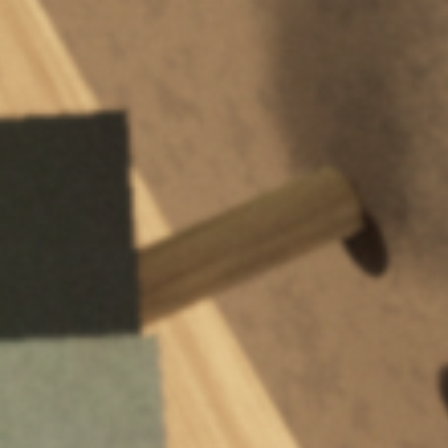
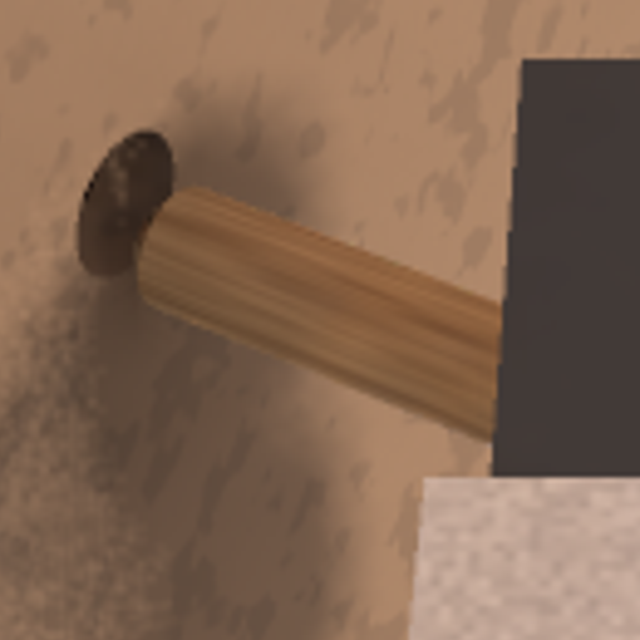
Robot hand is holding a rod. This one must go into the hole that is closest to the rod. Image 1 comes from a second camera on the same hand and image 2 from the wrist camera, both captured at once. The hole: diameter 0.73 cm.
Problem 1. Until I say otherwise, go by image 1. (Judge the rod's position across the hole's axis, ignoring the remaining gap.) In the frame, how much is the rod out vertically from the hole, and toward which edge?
3.8 mm, toward the top edge

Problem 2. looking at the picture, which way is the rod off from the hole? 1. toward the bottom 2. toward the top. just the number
2

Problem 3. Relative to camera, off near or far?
Near

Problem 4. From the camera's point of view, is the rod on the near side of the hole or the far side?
The near side.
